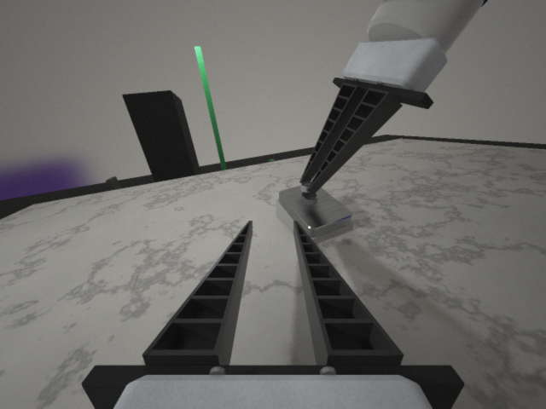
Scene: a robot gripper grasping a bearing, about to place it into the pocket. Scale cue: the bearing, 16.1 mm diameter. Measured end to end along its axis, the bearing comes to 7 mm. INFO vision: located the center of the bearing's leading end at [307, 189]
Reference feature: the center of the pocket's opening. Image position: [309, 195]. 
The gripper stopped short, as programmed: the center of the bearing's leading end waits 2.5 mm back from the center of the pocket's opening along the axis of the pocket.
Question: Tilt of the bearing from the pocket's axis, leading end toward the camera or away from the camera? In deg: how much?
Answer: toward, 5 degrees

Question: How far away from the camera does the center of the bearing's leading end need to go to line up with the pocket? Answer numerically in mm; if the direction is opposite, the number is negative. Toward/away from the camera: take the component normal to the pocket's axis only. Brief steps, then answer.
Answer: Leading end at [307, 189], pocket at [309, 195]
Gap along the axis ≈ 2.5 mm
Pushed straight in, it lands at [306, 190]
Its miss has a component of 3.9 px away from the camera
Scale that way ≈ 0.46 px/mm
Offset = 3.9 / 0.46 = 8.5 mm
Answer: -8.5

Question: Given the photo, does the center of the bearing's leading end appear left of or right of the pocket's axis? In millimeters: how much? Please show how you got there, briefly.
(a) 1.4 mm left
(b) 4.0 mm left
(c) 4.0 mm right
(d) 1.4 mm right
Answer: Leading end at [307, 189], pocket at [309, 195]
Gap along the axis ≈ 2.5 mm
Pushed straight in, it lands at [306, 190]
Its miss has a component of 3.3 px left
Scale that way ≈ 0.83 px/mm
Offset = 3.3 / 0.83 = 4.0 mm
Answer: b

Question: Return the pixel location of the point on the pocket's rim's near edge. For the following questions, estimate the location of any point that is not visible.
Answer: [309, 199]

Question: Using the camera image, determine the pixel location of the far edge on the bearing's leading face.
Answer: [307, 186]

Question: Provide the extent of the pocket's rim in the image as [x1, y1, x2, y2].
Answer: [302, 191, 316, 199]

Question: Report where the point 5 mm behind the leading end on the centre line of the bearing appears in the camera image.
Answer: [307, 185]

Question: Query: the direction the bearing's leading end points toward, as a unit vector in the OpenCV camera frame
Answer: [0.04, 0.84, 0.53]

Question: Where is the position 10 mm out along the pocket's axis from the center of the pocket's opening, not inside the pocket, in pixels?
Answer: [310, 188]

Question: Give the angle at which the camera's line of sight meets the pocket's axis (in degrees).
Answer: 56 degrees
